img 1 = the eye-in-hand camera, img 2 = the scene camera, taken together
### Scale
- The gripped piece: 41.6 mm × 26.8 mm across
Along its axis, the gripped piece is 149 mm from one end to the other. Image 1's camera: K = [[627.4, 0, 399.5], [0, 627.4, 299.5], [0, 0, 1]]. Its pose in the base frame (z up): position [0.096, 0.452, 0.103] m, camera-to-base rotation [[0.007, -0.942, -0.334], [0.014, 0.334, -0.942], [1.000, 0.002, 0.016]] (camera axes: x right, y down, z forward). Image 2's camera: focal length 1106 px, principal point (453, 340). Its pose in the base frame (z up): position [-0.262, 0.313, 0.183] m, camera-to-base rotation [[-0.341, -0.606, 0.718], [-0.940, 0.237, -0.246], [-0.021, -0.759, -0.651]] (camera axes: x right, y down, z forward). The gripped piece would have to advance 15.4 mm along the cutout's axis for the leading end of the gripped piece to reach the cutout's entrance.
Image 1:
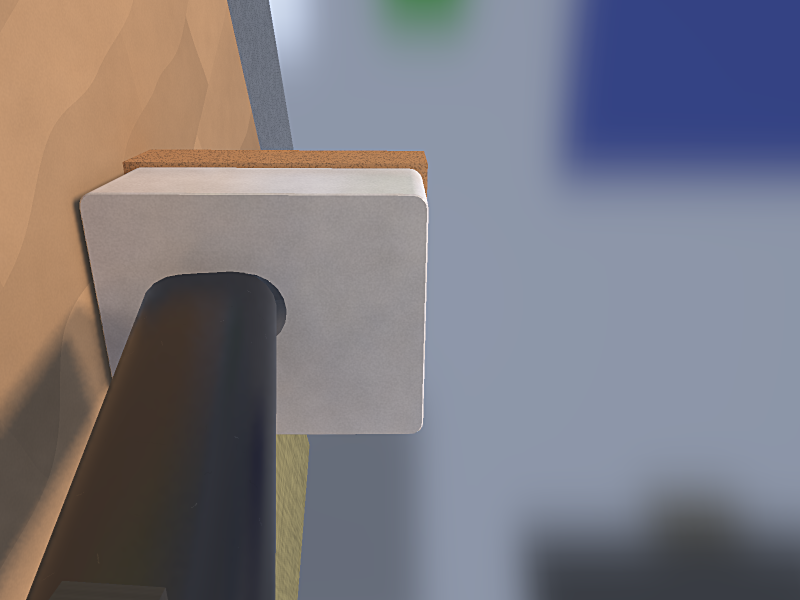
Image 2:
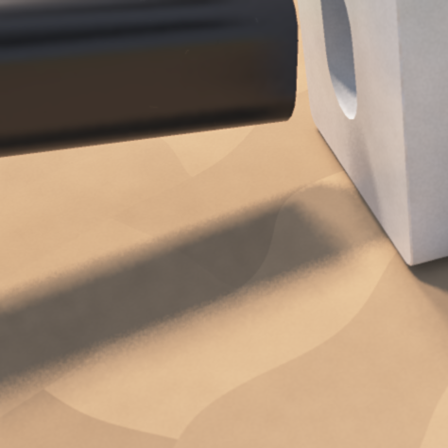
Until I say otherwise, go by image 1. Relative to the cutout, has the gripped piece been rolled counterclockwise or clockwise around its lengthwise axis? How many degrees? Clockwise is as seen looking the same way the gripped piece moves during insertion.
0°

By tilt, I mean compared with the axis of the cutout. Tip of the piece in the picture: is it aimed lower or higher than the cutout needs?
higher

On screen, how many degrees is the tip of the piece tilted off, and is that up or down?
6°, up

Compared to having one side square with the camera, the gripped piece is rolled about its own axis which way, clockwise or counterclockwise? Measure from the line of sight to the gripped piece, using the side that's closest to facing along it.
counterclockwise

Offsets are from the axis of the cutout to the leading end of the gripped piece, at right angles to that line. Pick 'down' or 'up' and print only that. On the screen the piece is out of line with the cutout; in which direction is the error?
up

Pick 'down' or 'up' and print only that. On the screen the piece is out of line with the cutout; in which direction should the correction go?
down

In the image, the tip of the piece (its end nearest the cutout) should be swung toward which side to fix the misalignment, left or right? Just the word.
right

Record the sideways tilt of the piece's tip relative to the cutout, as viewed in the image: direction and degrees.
Left, 9°
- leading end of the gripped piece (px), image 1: (210, 310)
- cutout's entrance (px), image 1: (225, 310)
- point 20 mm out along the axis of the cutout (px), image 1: (209, 335)
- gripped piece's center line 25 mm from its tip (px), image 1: (202, 353)
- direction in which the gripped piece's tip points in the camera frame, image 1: [-0.17, -0.48, 0.86]
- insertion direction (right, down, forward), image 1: [-0.01, -0.38, 0.92]
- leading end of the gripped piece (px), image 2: (278, 48)
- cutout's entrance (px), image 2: (338, 46)
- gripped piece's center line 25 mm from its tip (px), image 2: (191, 56)
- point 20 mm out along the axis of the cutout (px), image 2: (268, 60)
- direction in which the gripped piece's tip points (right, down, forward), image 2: [0.87, -0.21, 0.46]
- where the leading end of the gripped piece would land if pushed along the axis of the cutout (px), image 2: (331, 37)
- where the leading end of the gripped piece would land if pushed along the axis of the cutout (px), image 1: (222, 292)
